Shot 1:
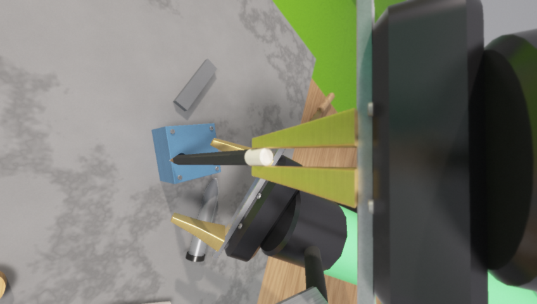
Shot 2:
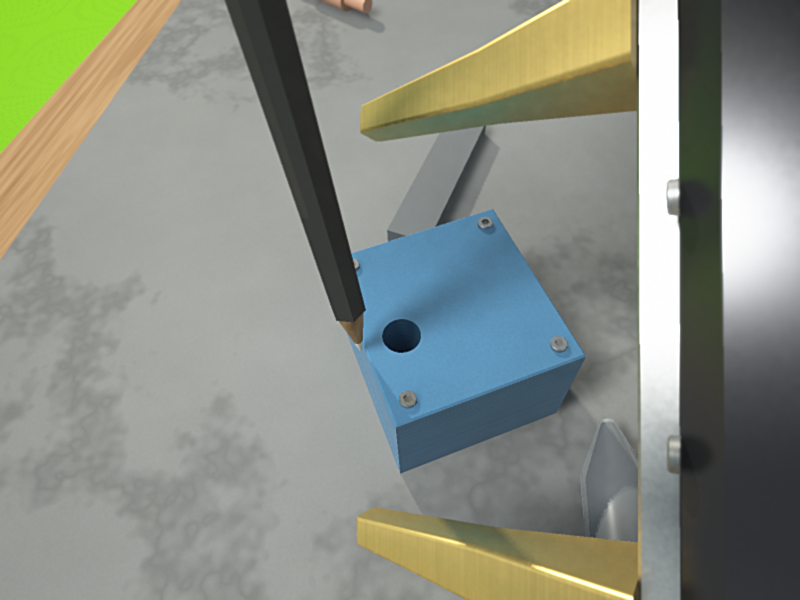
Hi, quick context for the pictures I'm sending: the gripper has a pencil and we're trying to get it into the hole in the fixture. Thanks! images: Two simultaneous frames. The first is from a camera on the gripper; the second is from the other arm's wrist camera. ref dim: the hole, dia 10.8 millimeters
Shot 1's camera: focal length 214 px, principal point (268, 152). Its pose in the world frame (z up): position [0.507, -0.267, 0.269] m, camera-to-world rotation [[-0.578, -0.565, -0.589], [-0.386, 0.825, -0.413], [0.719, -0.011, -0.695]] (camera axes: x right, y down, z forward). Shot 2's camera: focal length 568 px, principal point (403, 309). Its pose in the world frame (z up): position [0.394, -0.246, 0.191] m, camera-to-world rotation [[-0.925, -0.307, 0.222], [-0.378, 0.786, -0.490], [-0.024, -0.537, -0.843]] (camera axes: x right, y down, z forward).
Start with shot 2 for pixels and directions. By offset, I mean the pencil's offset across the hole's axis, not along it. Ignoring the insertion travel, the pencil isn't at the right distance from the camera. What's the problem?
It's too close to the camera.

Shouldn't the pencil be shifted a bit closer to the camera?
No

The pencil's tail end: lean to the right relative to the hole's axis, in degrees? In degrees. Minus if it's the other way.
-3

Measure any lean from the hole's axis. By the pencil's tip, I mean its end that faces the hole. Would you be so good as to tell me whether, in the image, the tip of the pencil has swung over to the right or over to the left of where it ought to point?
It has swung 3° over to the right.

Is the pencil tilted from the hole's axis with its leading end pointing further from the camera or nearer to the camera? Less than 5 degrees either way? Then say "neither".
neither
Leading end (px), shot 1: (170, 160)
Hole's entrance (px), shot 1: (181, 158)
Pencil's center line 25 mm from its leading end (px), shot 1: (179, 160)
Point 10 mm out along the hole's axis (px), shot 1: (186, 158)
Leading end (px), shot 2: (360, 349)
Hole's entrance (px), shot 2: (401, 335)
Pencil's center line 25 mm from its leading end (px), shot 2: (344, 296)
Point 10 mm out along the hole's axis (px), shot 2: (400, 316)
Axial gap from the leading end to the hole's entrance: 0.02 cm
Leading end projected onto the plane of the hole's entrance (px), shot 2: (360, 349)
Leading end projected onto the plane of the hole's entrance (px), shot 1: (169, 160)
